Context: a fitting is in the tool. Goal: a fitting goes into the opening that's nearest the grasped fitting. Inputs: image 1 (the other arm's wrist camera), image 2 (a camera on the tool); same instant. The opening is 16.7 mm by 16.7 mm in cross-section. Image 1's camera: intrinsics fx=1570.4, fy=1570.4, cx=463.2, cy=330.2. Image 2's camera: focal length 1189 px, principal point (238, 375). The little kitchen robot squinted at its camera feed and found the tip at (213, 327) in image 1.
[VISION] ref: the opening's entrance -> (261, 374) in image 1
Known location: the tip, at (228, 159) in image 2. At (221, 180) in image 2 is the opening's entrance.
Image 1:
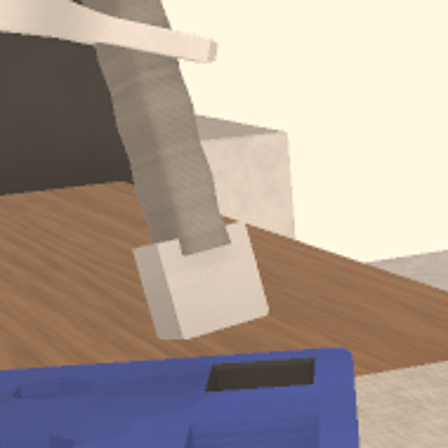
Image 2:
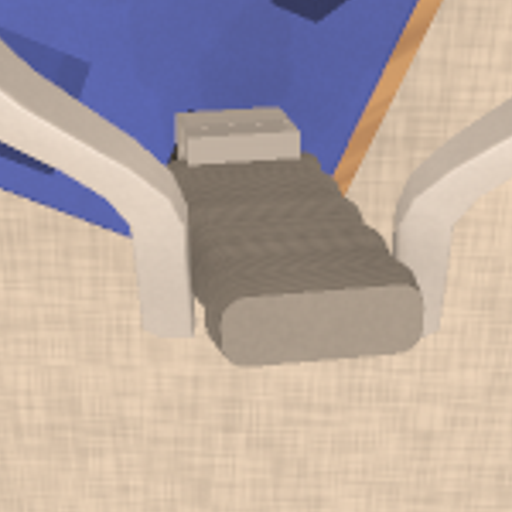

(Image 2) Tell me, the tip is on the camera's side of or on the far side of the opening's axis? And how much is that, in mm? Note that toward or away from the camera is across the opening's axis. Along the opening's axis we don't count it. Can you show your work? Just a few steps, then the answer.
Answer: Image 2: tip at (228, 159), opening at (221, 180)
Image 1: tip at (213, 327), opening at (261, 374)
Let g be the gap along the axis, d the offset away from image 2's camera, and s the offset to the right in image 2
s ≈ 0.6 mm
In image 2 it looks -3.3 mm out along the axis: 0.4 g + 0.92 d = -3.3
In image 1 it looks 8.7 mm out along the axis: 0.97 g + 0.05 d + 0.25 s = 8.7
Solving: g = 9.2 mm, d = -7.6 mm
Answer: camera's side, 7.6 mm

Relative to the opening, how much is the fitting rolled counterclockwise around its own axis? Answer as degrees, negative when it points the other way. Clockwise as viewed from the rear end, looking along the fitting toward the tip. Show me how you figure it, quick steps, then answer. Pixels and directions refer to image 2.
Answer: Across its tip, its midline runs from (179, 163) to (275, 156)
Matched to the opening, that would run from (182, 143) to (272, 175)
So it's rolled about 23° counterclockwise
Answer: 23

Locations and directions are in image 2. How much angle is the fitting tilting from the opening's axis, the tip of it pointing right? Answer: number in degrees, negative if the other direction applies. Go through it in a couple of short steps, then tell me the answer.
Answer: Tip at (228, 159)
50 mm back along its center line: (291, 270)
If it were straight, that would be at (208, 324)
The difference has a component of 74.9 px right
At about 8.58 px/mm, that's 74.9 / 8.58 = 8.7 mm
Its rear end leans asin(8.7 / 50) = 10° that way, so its tip points left
Answer: -10

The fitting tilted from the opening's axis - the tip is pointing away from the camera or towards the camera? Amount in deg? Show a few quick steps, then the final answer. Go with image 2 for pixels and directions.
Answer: Tip at (228, 159)
50 mm back along its center line: (291, 270)
If it were straight, that would be at (208, 324)
The difference has a component of 57.3 px towards the camera
At about 7.54 px/mm, that's 57.3 / 7.54 = 7.6 mm
Its rear end leans asin(7.6 / 50) = 9° that way, so its tip points away from the camera
Answer: away, 9°
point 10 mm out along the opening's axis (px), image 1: (257, 318)
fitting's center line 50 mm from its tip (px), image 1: (133, 42)
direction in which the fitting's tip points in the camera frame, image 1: [0.25, 0.96, 0.12]
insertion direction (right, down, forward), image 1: [0.05, 0.97, 0.24]
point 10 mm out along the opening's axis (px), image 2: (218, 206)
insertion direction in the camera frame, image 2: [0.04, -0.54, 0.84]
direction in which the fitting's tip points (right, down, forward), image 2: [-0.16, -0.42, 0.90]
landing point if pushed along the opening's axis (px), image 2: (230, 137)
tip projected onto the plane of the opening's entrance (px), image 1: (218, 379)

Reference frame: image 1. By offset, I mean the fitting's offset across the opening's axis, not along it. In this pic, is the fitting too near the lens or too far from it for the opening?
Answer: Too near

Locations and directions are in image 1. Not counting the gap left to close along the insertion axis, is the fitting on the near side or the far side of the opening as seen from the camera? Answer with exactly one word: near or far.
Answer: near

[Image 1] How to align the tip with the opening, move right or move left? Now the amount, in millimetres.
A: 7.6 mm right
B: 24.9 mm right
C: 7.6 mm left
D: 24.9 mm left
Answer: A
